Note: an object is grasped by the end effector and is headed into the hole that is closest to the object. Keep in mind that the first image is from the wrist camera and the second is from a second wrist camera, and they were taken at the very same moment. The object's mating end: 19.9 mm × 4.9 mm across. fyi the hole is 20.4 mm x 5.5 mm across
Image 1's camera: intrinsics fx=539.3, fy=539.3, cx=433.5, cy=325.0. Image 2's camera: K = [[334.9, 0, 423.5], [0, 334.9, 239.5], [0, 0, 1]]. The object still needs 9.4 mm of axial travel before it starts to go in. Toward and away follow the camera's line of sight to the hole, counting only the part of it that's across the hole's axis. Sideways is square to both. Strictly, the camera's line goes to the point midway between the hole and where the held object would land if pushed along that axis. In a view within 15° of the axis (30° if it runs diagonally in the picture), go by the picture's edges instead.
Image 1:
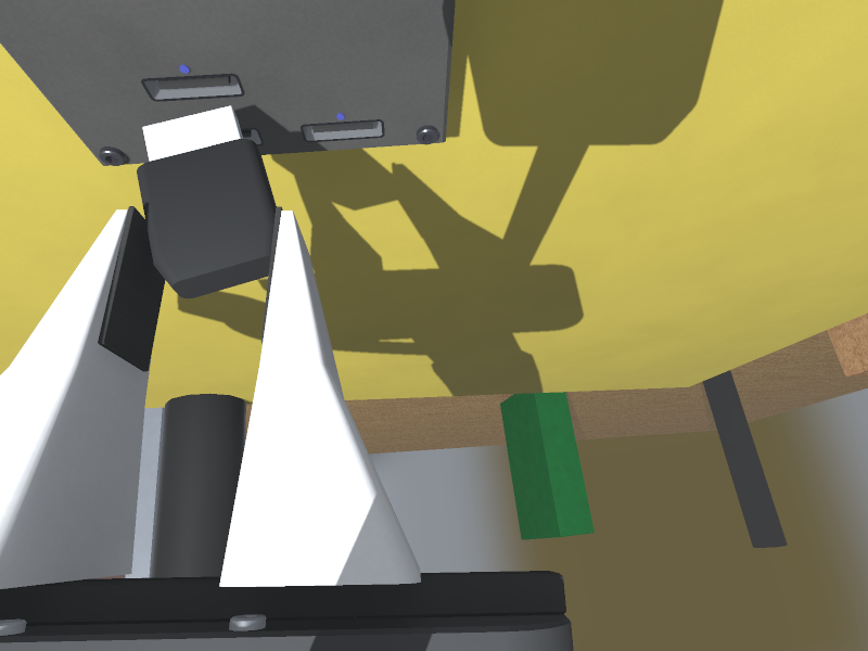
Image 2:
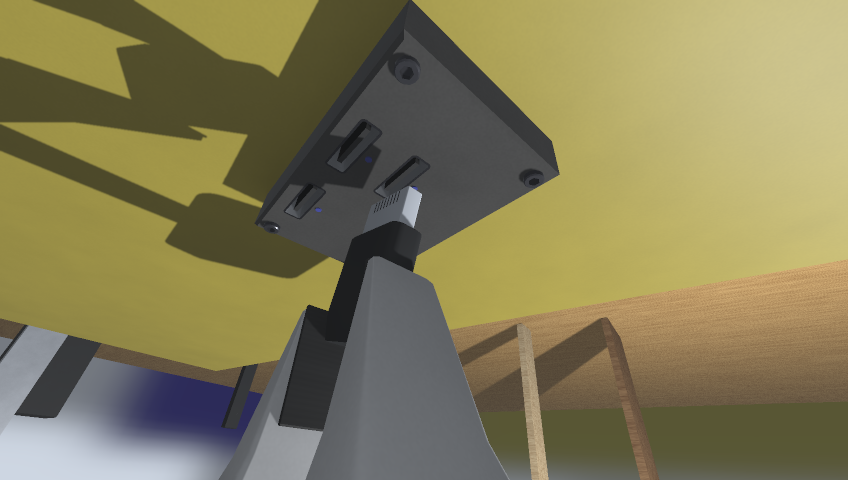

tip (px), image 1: [191, 123]

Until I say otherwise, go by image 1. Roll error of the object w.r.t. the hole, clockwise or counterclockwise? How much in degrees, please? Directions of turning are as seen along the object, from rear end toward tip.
0 degrees
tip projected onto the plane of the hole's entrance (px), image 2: [398, 176]
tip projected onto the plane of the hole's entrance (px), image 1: [193, 91]

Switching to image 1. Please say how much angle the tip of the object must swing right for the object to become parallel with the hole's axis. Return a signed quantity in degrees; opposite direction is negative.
12
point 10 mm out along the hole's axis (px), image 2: [397, 204]
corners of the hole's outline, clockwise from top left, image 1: [143, 81], [235, 75], [242, 94], [154, 99]
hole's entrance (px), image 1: [194, 87]
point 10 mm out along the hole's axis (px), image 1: [191, 121]
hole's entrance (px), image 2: [400, 179]

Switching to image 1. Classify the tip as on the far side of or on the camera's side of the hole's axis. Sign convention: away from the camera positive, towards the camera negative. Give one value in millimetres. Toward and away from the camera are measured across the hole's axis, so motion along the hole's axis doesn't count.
1

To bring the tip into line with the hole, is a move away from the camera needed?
no
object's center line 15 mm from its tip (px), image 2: [381, 246]
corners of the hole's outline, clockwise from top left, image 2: [374, 191], [414, 156], [429, 166], [388, 199]
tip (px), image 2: [395, 199]

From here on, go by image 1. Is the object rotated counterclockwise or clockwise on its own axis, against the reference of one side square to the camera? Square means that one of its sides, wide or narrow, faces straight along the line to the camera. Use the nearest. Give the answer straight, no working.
counterclockwise

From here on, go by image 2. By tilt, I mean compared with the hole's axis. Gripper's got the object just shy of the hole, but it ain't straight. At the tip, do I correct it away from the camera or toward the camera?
Away
